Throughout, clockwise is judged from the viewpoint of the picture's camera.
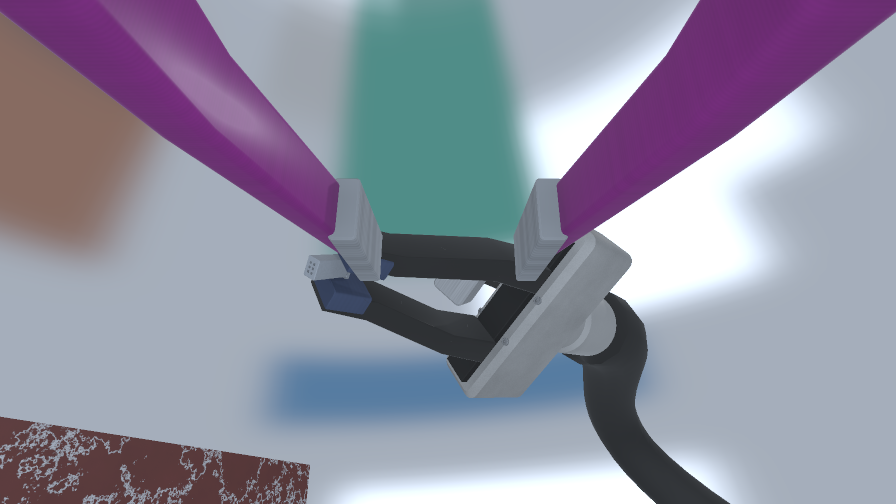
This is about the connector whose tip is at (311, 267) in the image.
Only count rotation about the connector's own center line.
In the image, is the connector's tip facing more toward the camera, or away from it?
Toward
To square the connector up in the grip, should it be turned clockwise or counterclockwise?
Clockwise
